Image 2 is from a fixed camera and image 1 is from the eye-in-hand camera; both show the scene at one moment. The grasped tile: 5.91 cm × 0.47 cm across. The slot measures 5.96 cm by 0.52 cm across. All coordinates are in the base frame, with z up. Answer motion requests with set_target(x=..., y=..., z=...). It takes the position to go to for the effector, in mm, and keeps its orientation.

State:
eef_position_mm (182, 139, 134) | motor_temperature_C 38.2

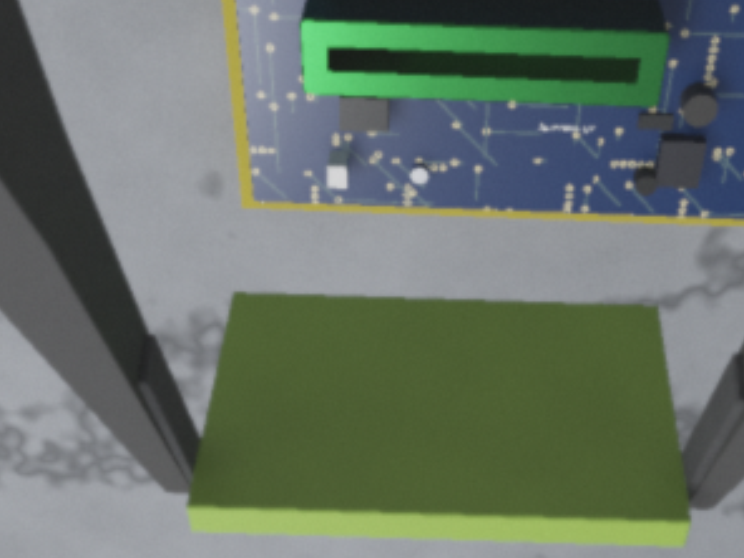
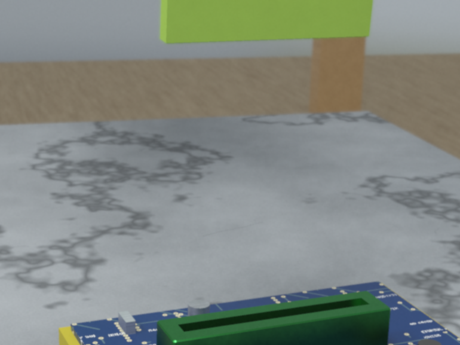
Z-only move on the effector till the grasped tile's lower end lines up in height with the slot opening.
set_target(x=182, y=139, z=54)
